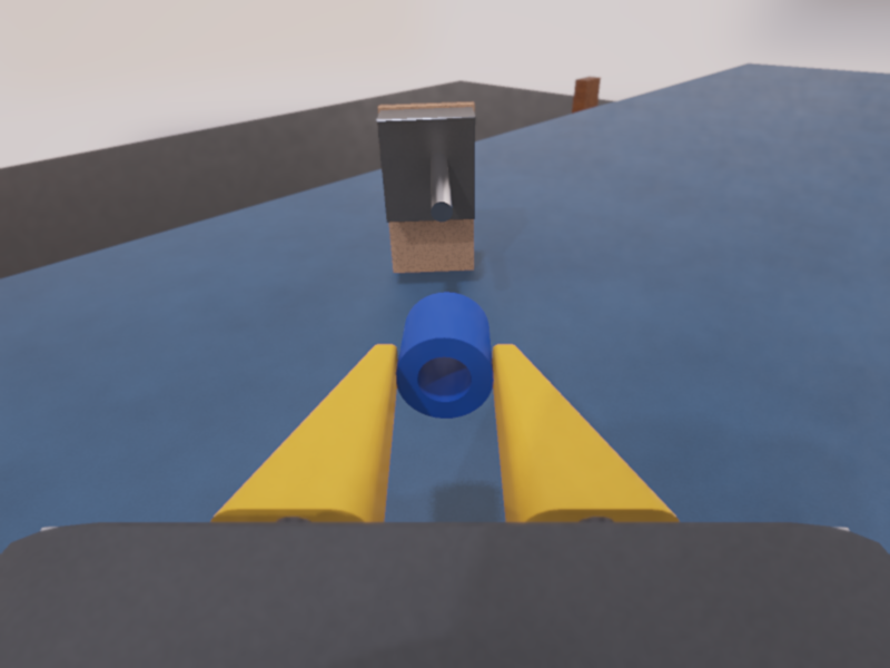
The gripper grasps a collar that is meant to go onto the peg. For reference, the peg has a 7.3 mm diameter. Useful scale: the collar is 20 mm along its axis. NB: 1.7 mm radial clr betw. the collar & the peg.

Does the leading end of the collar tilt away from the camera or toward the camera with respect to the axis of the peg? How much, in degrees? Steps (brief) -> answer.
If it were straight, the collar would be seen about 33° from end-on
It's seen about 30° from end-on
Its rear end leans 33 - 30 = 3° toward the camera, so its leading end points away from the camera
So: Away, 3°

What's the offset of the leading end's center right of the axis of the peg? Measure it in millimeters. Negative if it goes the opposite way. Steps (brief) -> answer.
Leading end at (447, 329), peg at (441, 211)
Gap along the axis ≈ 71.1 mm
Pushed straight on, it lands at (440, 214)
Its miss has a component of 1.0 px left
Scale that way ≈ 2.96 px/mm
Offset = 1.0 / 2.96 = 0.3 mm
So: -0.3

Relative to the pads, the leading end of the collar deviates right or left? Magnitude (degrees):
Right, 2°

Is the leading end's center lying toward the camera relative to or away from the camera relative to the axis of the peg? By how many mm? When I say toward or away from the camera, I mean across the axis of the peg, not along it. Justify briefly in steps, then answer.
Leading end at (447, 329), peg at (441, 211)
Gap along the axis ≈ 71.1 mm
Pushed straight on, it lands at (440, 214)
Its miss has a component of 2.2 px away from the camera
Scale that way ≈ 2.83 px/mm
Offset = 2.2 / 2.83 = 0.8 mm
So: Away, 0.8 mm

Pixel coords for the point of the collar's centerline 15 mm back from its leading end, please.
(445, 366)

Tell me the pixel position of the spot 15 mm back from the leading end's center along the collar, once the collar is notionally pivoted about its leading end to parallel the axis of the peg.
(449, 370)
